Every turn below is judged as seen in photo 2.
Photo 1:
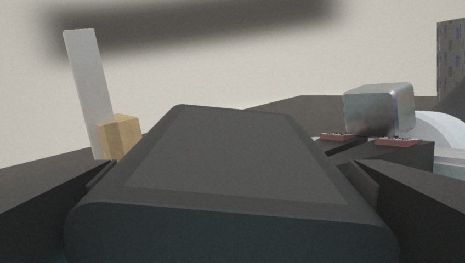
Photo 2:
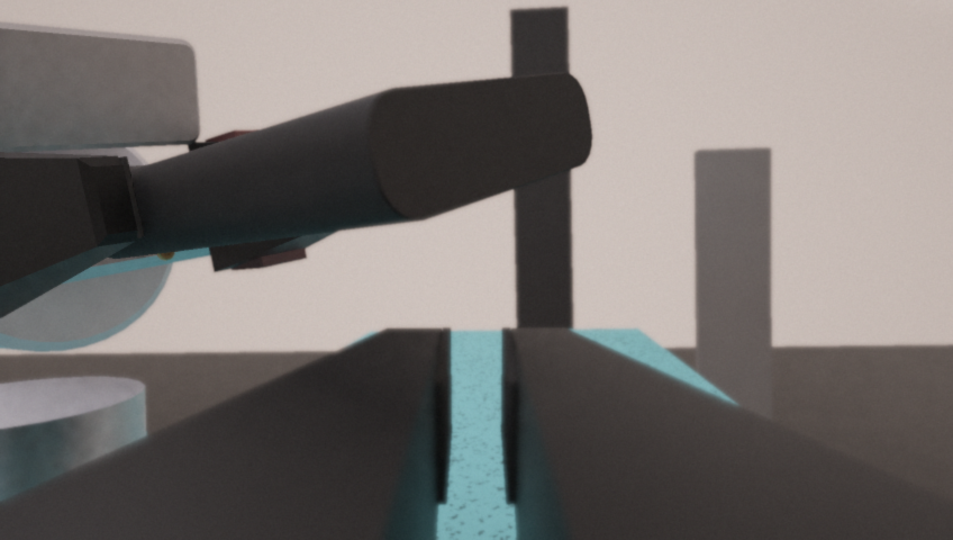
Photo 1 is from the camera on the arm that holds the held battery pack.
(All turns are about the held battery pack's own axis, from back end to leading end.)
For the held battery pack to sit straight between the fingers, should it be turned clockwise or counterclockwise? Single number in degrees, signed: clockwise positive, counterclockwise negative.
5
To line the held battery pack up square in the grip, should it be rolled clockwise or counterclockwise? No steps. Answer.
clockwise
